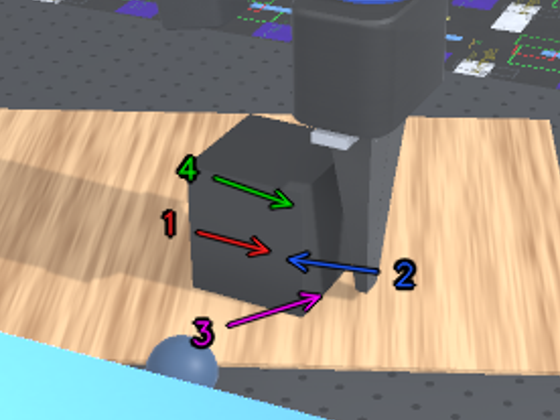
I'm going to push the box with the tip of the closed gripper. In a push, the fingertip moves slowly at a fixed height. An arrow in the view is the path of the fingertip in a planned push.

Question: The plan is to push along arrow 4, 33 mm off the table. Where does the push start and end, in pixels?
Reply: From (215, 178) to (289, 204)

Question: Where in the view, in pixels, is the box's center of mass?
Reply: (275, 213)

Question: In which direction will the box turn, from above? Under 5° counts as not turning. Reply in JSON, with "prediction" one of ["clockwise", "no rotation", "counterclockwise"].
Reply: {"prediction": "clockwise"}
